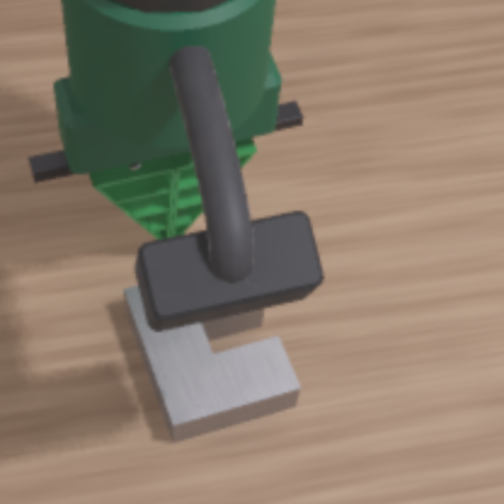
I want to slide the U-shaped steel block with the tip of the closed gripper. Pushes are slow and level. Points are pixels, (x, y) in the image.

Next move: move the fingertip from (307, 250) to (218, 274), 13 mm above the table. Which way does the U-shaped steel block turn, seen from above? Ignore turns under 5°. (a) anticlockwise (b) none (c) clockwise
a
